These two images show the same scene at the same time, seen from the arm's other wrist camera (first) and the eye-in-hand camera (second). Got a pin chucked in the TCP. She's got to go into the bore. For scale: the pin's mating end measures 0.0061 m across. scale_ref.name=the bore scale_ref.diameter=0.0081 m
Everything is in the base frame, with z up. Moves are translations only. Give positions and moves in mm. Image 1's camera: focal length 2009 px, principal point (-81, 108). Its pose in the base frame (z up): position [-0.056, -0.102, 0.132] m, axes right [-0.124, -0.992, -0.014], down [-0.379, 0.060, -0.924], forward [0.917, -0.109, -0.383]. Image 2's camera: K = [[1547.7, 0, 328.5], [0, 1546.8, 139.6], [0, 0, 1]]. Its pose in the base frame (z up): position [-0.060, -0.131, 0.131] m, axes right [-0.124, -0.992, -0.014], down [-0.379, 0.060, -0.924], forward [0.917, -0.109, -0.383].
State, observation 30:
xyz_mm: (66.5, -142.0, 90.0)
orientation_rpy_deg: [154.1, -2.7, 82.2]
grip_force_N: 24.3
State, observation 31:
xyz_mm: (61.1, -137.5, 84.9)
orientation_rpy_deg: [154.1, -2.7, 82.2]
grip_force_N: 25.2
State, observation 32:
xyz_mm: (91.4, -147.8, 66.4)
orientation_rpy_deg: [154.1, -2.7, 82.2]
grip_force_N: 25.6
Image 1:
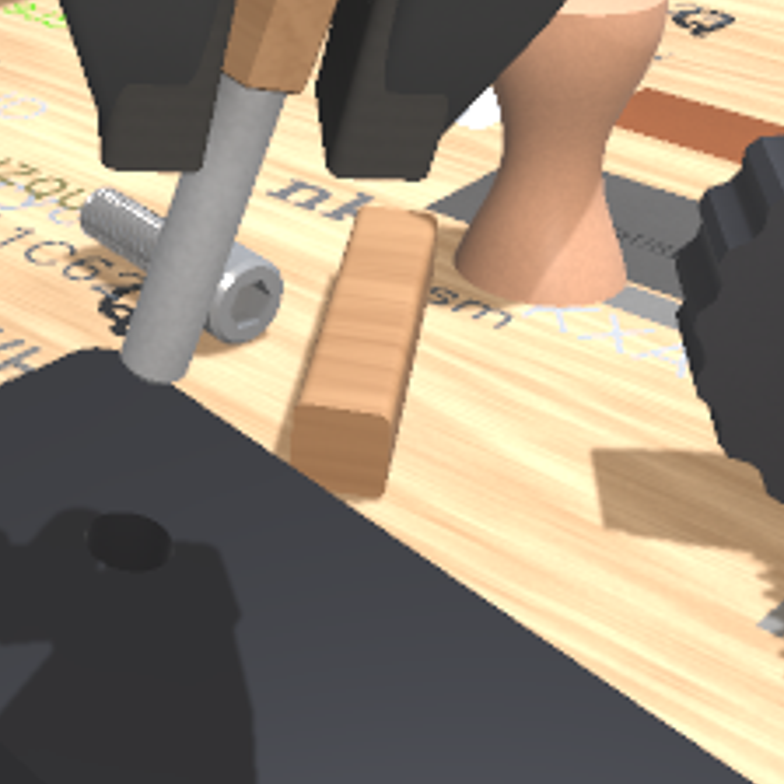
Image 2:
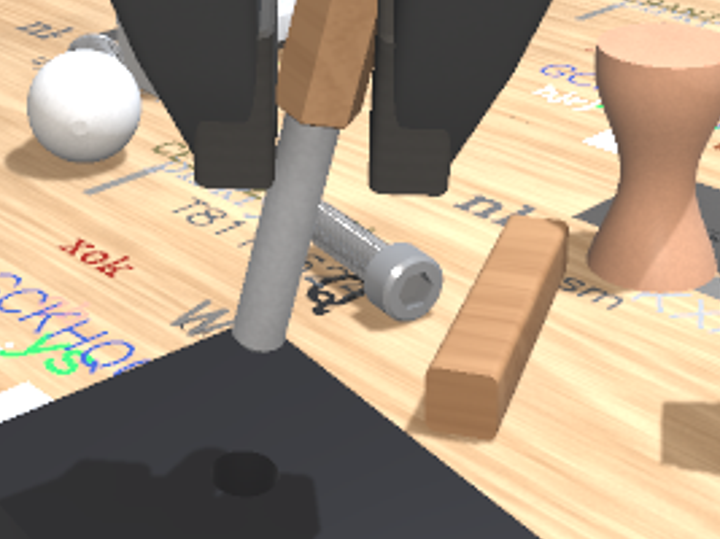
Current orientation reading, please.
[154.1, -2.7, 82.2]
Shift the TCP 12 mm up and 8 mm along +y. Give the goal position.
(91.4, -139.8, 78.4)
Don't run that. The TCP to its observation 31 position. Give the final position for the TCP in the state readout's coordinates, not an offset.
(61.1, -137.5, 84.9)
